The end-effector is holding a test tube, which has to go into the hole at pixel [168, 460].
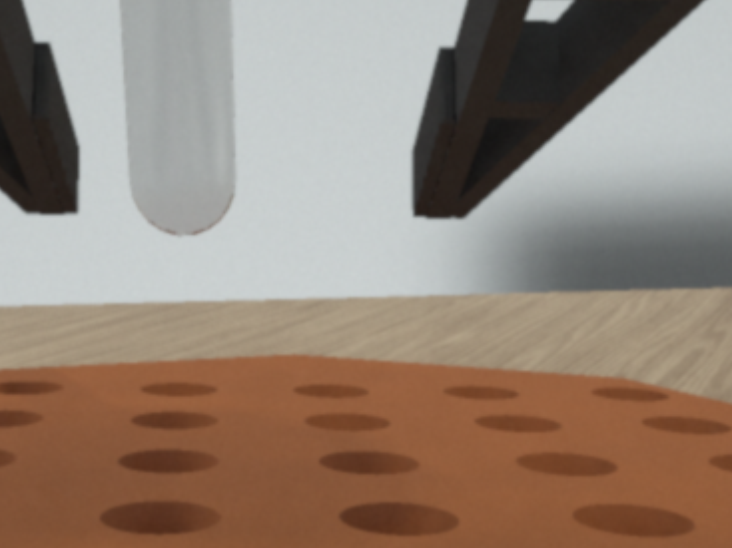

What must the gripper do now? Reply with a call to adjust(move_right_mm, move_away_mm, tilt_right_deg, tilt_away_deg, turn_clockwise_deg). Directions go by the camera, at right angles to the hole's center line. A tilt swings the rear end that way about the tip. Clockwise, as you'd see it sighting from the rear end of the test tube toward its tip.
adjust(-2.1, 10.4, 2, 0, 0)
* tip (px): (184, 235)
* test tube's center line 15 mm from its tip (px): (179, 91)
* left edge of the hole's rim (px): (117, 460)
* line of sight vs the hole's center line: 77°
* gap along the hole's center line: 29 mm
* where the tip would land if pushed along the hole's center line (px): (186, 480)
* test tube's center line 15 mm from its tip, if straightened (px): (184, 91)
